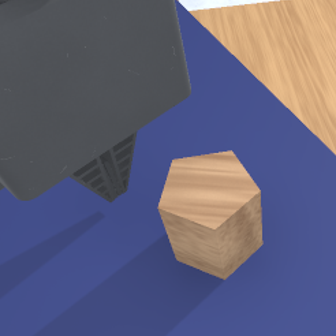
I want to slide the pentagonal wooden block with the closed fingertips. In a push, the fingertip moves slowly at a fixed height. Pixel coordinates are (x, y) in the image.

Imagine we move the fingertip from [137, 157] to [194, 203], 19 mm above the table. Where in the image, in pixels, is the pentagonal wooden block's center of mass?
[213, 215]

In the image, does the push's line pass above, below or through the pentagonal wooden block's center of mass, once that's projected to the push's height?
Through it

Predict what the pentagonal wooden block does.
It slides along with almost no turn.
